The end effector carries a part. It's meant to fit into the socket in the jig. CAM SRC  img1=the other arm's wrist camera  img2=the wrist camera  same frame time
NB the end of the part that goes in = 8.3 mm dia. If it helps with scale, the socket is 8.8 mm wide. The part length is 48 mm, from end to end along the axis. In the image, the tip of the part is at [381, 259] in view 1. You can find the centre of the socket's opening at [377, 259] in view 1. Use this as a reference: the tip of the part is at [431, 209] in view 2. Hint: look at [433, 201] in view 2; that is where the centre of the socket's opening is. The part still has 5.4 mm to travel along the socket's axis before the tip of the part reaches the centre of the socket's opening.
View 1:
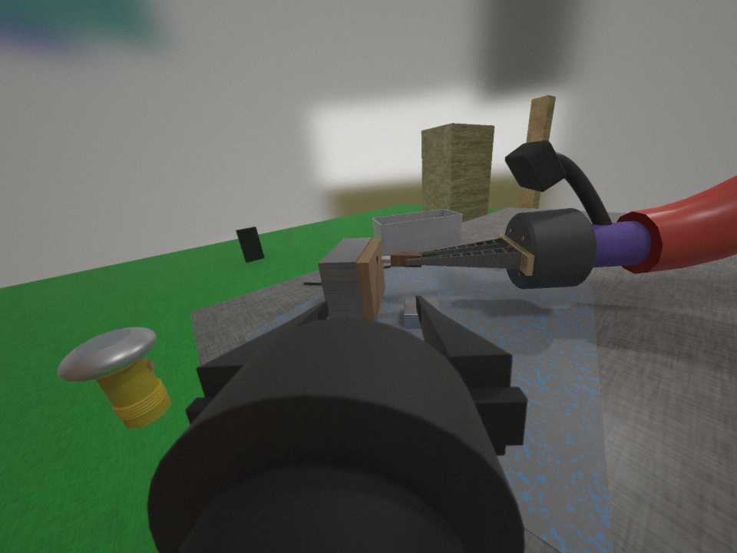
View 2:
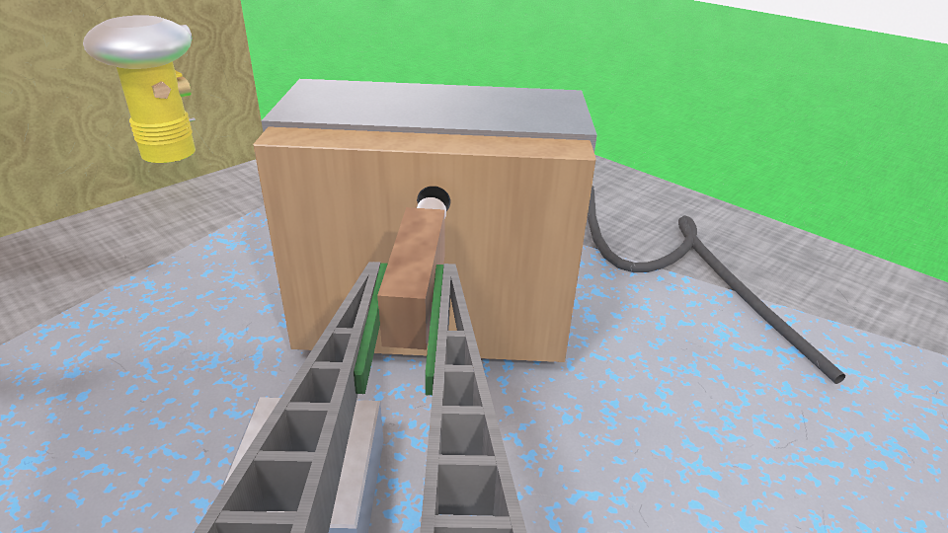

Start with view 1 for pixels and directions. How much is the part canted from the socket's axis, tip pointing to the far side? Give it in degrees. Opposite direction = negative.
1
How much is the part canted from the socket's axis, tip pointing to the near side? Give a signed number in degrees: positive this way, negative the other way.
-1
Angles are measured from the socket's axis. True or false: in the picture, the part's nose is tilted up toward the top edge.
True
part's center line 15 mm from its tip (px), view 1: [393, 259]
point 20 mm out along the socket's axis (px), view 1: [393, 259]
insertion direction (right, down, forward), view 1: [-0.98, 0.02, 0.18]
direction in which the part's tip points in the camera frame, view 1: [-0.98, -0.03, 0.20]
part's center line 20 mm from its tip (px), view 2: [421, 250]
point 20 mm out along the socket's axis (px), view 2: [426, 237]
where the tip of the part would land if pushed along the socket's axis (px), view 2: [433, 200]
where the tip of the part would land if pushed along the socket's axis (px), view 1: [377, 259]
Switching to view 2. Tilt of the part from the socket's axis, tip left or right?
right
